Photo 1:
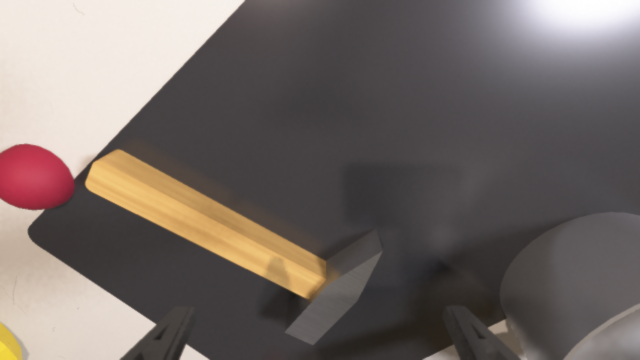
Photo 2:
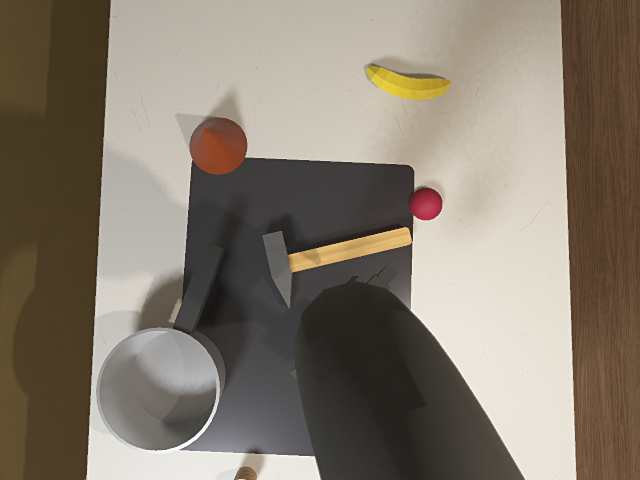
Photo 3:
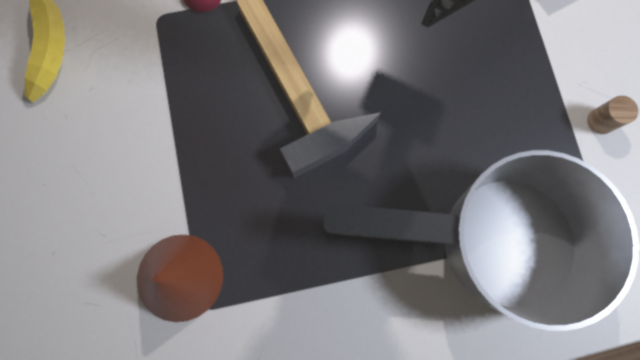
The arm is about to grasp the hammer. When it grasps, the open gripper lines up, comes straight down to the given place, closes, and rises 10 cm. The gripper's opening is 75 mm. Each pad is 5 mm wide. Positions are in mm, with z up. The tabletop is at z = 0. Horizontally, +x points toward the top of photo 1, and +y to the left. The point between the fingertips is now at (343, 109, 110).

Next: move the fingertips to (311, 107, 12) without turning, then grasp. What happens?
The fingers miss it, and close on air.

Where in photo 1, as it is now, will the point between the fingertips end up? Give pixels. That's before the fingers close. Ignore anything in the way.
(322, 222)

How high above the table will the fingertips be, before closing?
12 mm

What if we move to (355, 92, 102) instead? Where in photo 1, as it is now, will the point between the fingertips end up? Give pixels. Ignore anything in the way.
(374, 264)

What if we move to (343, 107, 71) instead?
(324, 236)

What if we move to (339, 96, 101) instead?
(359, 299)

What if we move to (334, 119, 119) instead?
(284, 358)

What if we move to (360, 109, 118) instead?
(319, 292)

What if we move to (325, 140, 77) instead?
(246, 279)

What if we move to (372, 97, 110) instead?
(365, 231)
